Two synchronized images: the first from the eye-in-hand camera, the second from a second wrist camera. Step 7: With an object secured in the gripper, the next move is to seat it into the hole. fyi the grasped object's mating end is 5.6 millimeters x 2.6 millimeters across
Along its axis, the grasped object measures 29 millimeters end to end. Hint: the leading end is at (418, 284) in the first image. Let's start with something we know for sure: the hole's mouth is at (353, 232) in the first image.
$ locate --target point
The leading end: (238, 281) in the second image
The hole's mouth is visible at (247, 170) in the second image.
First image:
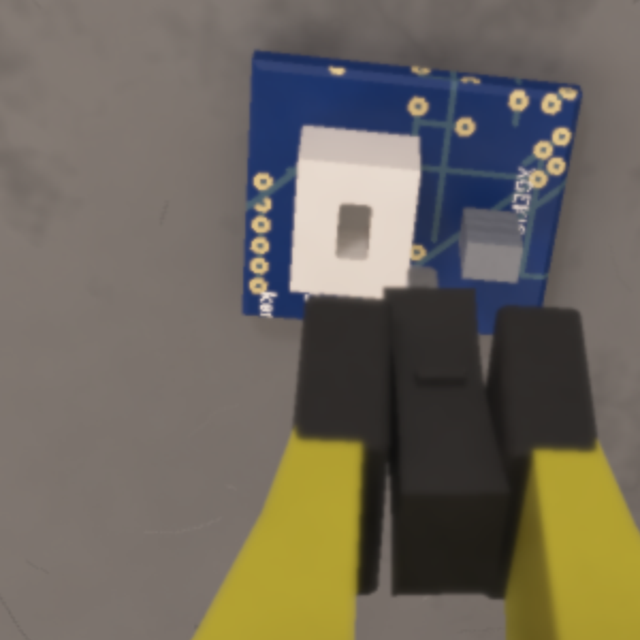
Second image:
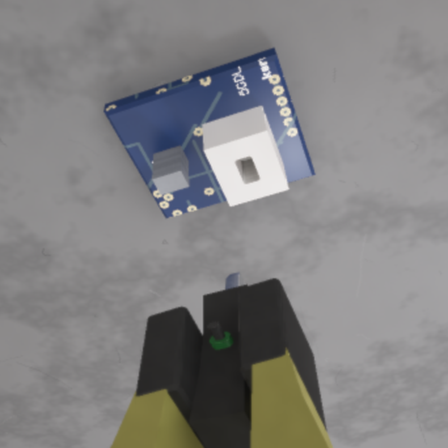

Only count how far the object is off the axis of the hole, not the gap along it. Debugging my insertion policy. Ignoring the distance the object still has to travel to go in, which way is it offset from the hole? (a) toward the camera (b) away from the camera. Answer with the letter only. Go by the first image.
a
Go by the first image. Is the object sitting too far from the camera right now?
No
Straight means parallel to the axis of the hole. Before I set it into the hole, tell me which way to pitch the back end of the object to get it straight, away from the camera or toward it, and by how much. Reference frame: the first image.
Toward the camera by 8°
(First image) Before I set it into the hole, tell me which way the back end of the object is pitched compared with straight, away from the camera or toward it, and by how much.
Away from the camera by 8°
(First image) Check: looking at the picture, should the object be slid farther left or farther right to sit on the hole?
Farther left
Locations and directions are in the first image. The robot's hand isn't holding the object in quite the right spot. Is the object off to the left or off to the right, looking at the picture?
It's off to the right.
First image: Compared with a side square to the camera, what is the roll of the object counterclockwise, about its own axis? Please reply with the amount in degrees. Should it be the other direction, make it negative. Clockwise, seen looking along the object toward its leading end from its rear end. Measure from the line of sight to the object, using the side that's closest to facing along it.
-9
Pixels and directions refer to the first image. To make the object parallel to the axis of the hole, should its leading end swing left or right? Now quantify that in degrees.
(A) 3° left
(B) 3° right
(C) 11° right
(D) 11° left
B
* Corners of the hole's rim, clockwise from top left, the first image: (339, 202), (372, 205), (367, 261), (334, 258)
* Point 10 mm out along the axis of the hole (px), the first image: (351, 282)
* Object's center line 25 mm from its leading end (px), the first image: (443, 503)
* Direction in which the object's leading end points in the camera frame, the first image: [-0.11, -0.67, 0.74]
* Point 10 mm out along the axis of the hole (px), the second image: (253, 207)
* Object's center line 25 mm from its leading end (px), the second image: (233, 413)
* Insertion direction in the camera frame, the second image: [-0.06, -0.63, 0.77]
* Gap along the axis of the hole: 20.0 mm
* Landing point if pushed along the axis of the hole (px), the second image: (230, 201)
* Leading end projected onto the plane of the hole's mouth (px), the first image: (414, 182)
